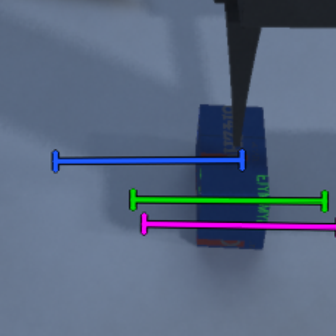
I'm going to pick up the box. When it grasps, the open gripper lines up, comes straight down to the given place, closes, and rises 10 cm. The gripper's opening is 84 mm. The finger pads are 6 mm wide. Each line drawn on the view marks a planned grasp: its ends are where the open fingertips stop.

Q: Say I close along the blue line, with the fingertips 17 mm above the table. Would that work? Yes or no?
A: No
